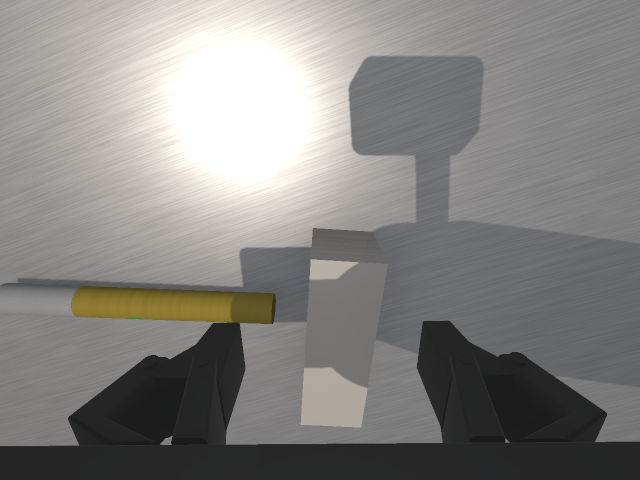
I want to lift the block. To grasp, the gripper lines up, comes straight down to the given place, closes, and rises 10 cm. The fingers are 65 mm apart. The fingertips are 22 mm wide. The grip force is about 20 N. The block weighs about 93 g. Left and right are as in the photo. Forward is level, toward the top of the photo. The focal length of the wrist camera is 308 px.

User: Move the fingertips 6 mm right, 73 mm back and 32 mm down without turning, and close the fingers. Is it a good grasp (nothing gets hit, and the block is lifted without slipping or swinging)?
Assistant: Yes

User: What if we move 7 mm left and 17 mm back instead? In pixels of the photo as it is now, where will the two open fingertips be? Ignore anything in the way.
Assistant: (228, 382) and (395, 380)

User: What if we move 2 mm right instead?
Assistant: (248, 347) and (425, 345)

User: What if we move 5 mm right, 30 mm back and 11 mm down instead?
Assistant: (265, 384) and (414, 382)

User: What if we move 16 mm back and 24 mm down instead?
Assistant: (258, 339) and (400, 337)

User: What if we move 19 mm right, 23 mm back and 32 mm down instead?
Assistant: (301, 339) and (433, 338)

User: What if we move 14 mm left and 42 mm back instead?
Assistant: (217, 428) and (373, 427)

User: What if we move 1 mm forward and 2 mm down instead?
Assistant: (243, 342) and (418, 340)
